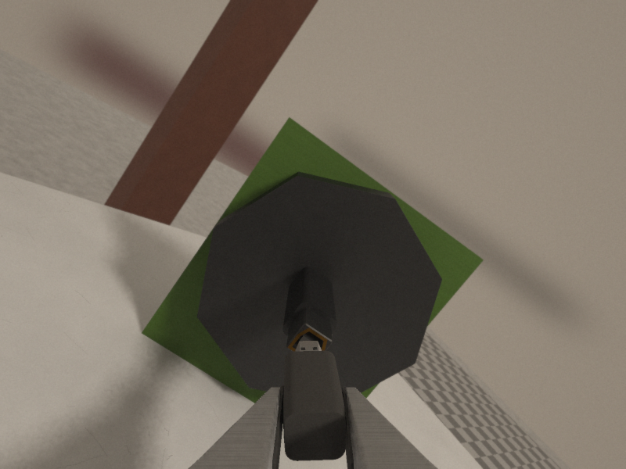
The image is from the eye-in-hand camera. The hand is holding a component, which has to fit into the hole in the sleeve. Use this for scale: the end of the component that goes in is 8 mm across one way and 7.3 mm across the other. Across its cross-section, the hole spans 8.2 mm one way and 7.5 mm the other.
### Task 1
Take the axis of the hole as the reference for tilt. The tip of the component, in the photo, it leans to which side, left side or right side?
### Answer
left

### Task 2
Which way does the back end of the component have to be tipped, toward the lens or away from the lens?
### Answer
Away from the lens

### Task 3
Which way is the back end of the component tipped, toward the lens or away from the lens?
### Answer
Toward the lens

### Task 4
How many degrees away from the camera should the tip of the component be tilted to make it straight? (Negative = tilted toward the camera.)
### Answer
-2°

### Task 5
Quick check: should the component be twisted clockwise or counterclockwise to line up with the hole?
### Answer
clockwise
